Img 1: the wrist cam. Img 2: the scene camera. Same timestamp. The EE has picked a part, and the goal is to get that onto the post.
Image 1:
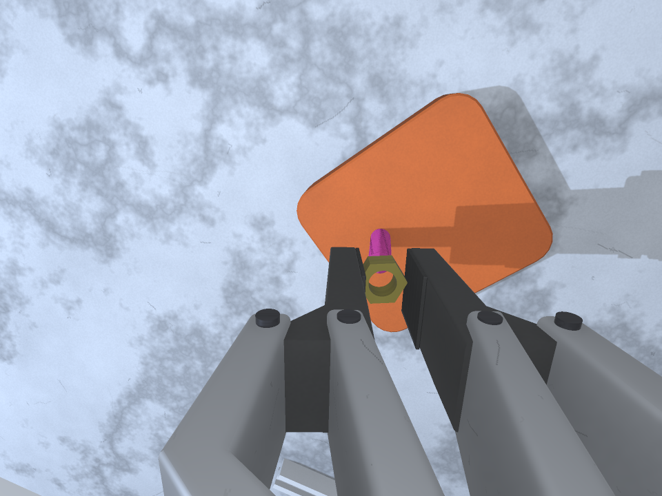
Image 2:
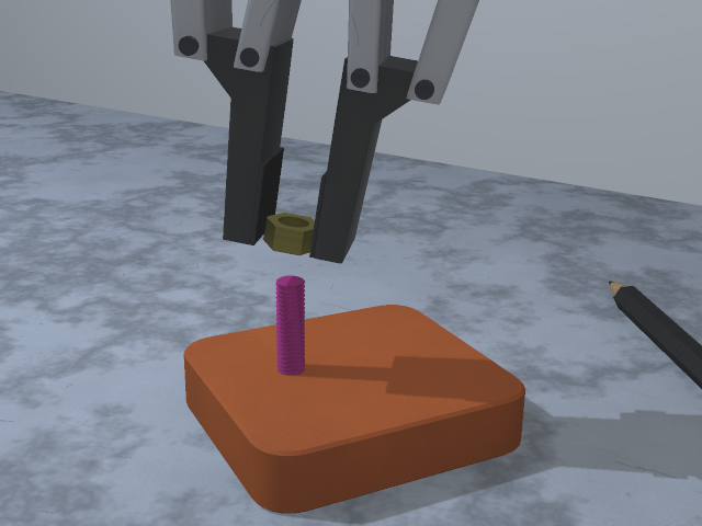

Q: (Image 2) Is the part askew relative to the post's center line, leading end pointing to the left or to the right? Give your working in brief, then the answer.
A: Leading end at x=290, y=245
10 mm back along its center line: x=295, y=210
If it were straight, that would be at x=290, y=209
The difference has a component of 5.3 px to the right
At about 3.83 px/mm, that's 5.3 / 3.83 = 1.4 mm
Its tail end leans asin(1.4 / 10) = 8° that way, so its leading end points to the left
Answer: Left
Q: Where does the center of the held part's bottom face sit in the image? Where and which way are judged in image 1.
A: x=379, y=274
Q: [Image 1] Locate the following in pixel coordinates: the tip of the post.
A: x=379, y=263
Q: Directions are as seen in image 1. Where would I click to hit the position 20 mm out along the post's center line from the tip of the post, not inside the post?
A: x=379, y=289
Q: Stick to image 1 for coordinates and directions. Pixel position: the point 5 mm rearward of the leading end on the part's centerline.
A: x=381, y=281
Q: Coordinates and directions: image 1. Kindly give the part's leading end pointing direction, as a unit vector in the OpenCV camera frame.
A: [-0.02, -0.34, 0.94]
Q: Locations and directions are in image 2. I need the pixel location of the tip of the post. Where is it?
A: x=290, y=280
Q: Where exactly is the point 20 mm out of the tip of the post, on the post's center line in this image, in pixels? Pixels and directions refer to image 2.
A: x=289, y=209
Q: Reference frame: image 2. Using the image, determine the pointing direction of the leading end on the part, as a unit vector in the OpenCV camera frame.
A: [-0.16, 0.92, 0.35]
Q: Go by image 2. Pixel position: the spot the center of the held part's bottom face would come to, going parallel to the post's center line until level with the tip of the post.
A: x=290, y=280
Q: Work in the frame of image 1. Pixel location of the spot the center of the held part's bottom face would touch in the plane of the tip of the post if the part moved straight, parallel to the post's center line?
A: x=379, y=262
